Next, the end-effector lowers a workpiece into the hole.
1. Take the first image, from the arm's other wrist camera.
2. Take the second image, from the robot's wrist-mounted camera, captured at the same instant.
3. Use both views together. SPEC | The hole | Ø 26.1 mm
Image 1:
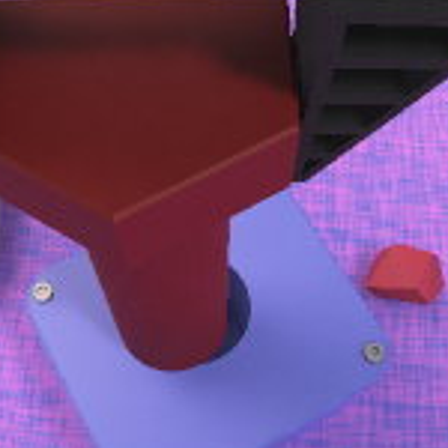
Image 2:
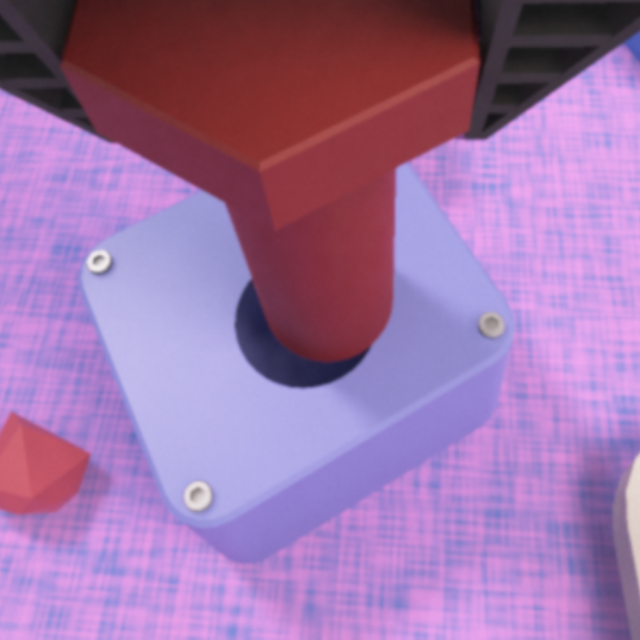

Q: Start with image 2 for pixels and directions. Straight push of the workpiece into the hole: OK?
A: No. Tilt the workpiece's top 4 degrees further from the camera, pivoting on its lower end. Move the workpiece 0.005 m to the left and 0.002 m nearer to the camera. Then guide it straight in.
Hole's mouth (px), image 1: (190, 306)
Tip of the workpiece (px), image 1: (172, 319)
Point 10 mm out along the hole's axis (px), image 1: (190, 292)
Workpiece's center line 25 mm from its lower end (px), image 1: (164, 273)
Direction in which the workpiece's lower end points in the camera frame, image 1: [0.03, 0.52, 0.85]
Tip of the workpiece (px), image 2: (328, 296)
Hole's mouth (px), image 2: (306, 315)
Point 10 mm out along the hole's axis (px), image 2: (300, 293)
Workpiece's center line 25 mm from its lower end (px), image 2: (319, 239)
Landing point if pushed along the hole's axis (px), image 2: (329, 298)
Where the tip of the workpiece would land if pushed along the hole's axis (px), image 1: (172, 320)
